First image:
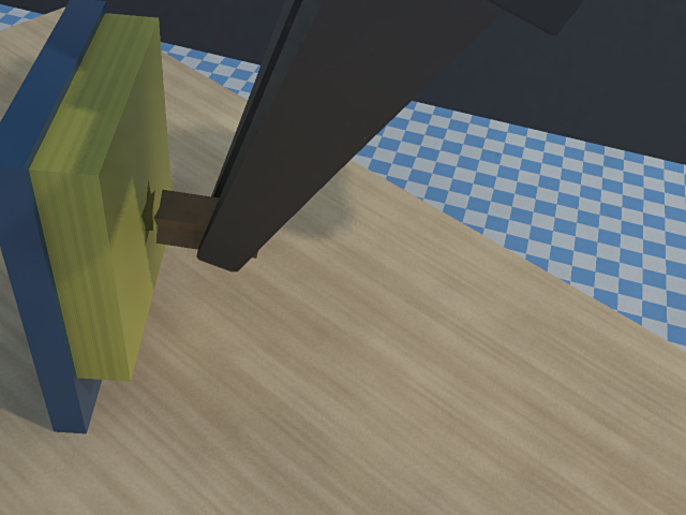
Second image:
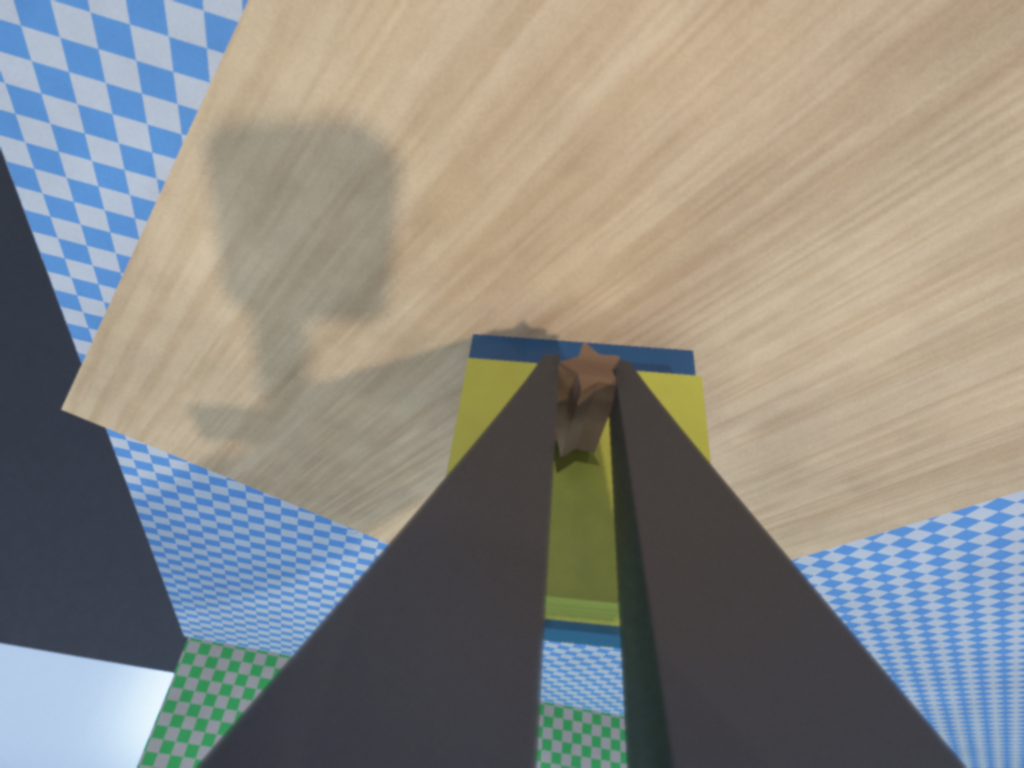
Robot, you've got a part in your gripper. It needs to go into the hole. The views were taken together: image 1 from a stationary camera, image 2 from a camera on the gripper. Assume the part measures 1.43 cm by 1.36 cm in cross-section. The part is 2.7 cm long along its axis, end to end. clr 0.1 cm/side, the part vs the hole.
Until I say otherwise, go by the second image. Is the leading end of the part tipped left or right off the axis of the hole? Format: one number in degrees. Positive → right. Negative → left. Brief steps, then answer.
Leading end at [571, 435]
20 mm back along its center line: [587, 386]
If it were straight, that would be at [577, 385]
The difference has a component of 9.5 px right
At about 4.41 px/mm, that's 9.5 / 4.41 = 2.2 mm
Its tail end leans asin(2.2 / 20) = 6° that way, so its leading end points left
Answer: -6

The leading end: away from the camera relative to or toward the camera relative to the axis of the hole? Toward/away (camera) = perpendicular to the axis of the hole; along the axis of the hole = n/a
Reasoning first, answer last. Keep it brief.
The second image: leading end at [571, 435], hole at [570, 444]
The first image: leading end at [161, 215], hole at [148, 212]
Let g be the gap along the axis, d the offset away from the second image's camera, and s the offset to the right in the second image
s ≈ 0.0 mm
In the second image it looks 2.4 mm out along the axis: 0.56 g + 0.83 d = 2.4
In the first image it looks 3.3 mm out along the axis: 0.98 g + 0.12 d - 0.15 s = 3.3
Solving: g = 3.3 mm, d = 0.7 mm
Answer: away
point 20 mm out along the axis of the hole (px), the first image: [224, 218]
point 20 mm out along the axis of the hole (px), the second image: [576, 396]
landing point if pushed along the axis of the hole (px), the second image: [570, 442]
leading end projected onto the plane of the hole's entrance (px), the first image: [149, 214]
